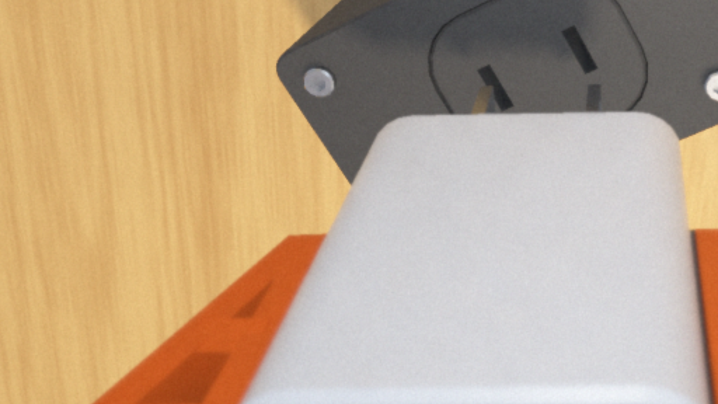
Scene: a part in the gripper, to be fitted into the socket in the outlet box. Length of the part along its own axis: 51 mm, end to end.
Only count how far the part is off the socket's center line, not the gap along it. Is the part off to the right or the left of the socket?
It's off to the right.

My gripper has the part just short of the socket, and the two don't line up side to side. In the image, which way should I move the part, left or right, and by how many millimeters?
Left, 2 mm

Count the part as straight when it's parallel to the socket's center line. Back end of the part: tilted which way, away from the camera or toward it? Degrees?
Away from the camera, 2°

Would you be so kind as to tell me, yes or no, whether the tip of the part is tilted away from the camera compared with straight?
No

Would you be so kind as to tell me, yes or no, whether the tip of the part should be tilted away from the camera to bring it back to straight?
Yes

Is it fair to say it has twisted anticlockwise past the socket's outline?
No

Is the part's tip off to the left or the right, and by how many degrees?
The left, 4°

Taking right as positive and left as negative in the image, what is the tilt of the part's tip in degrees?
-4°

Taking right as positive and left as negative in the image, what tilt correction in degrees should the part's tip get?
4°
